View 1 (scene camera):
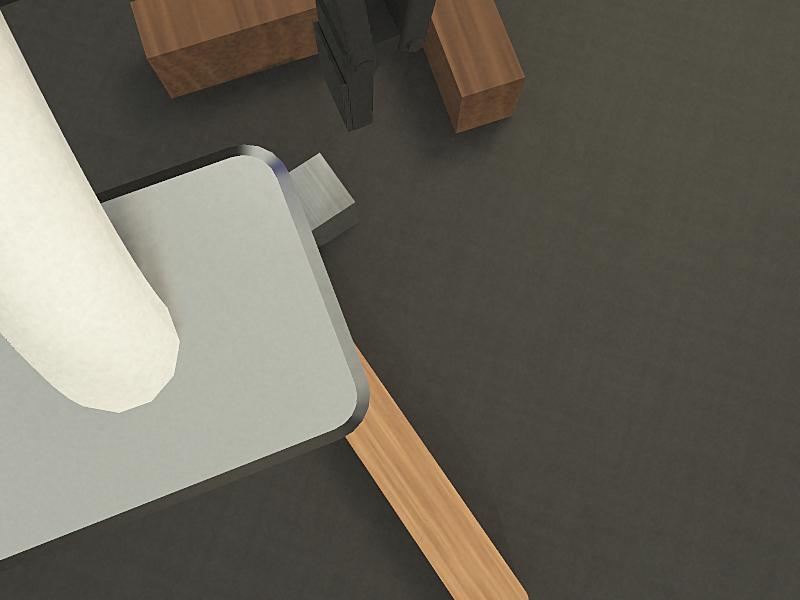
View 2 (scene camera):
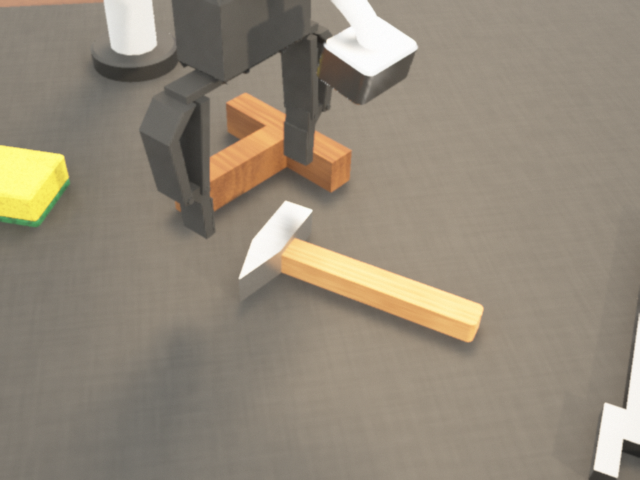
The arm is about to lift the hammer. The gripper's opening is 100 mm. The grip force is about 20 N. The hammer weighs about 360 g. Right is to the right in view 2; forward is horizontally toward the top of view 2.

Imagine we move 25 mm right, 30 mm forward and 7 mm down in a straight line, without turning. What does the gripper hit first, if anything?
Nothing
